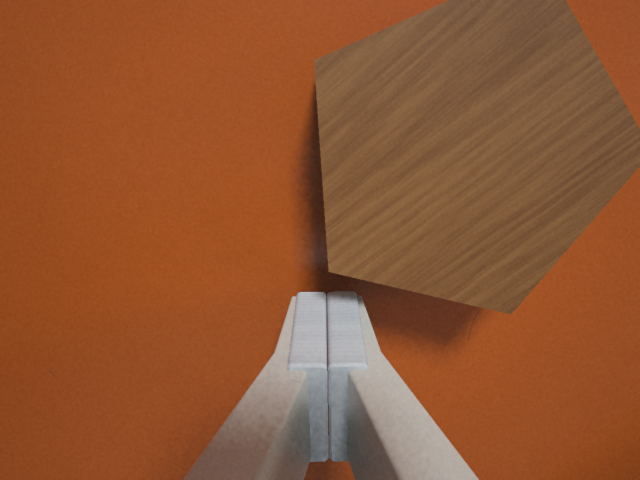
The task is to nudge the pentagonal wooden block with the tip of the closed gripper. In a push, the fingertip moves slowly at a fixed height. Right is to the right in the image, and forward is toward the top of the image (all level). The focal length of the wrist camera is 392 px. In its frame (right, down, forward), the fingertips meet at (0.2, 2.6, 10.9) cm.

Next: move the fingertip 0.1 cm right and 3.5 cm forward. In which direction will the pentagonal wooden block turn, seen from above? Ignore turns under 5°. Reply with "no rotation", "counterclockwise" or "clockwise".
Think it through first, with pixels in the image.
The push goes from (327, 332) to (332, 211).
In the image, it goes mostly up.
The center of mass is at (450, 158). Projected to the push's height, it's at (446, 157).
The push's line passes left of the center of mass.
Pushing up, left of the center of mass, turns it clockwise.
Answer: clockwise
